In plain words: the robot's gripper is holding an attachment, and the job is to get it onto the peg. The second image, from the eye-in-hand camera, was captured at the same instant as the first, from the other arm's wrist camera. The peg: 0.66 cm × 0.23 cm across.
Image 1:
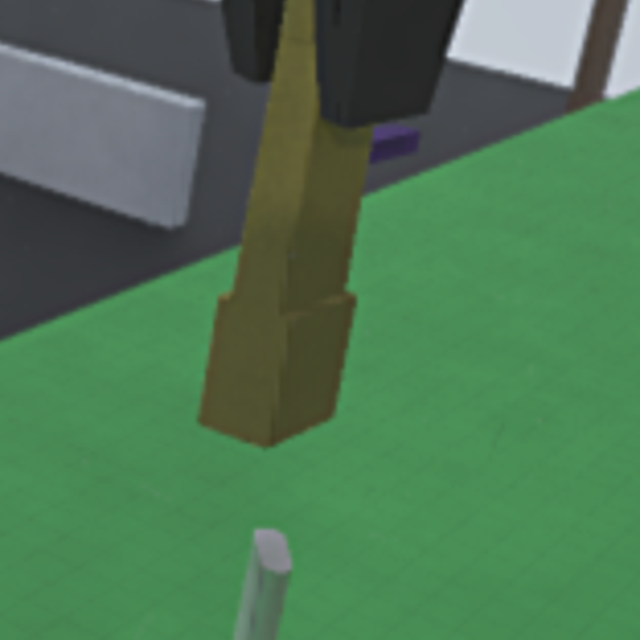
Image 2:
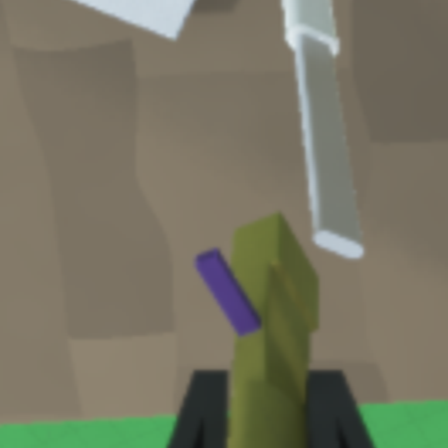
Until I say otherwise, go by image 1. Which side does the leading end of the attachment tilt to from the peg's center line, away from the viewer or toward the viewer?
Toward

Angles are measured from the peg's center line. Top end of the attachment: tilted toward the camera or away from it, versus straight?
Away

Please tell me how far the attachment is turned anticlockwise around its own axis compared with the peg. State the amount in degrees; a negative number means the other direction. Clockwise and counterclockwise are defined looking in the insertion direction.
-36

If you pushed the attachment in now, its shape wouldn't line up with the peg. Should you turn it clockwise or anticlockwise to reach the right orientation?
Turn it anticlockwise.

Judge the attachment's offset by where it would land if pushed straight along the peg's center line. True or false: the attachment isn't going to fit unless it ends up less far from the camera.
True

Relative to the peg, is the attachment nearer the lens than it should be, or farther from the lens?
Farther
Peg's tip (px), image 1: [273, 549]
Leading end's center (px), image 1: [266, 422]
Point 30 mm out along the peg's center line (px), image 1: [355, 151]
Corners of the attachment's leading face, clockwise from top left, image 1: [194, 425], [264, 396], [335, 420], [267, 452]
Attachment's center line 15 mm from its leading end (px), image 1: [300, 231]
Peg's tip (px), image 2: [338, 244]
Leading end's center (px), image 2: [276, 253]
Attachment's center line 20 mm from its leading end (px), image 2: [272, 361]
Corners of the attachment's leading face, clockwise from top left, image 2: [232, 228], [280, 209], [319, 277], [272, 295]
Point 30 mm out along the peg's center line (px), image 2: [360, 412]
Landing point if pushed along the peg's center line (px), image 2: [274, 223]
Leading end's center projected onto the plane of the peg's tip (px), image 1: [251, 495]

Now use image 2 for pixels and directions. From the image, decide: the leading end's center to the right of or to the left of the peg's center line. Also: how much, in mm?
7.6 mm left

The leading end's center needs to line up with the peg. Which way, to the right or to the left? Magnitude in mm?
7.6 mm right
